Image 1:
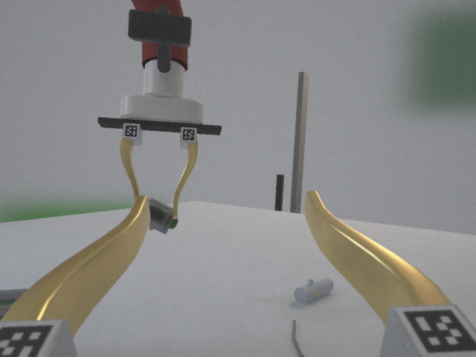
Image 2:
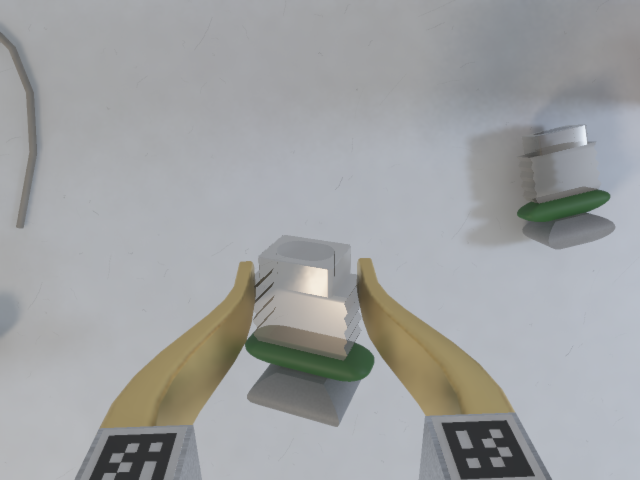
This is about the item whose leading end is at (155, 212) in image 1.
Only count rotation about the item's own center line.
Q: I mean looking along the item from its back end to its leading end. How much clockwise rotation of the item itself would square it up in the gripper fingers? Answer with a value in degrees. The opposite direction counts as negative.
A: 24

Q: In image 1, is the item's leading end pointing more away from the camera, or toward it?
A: Toward
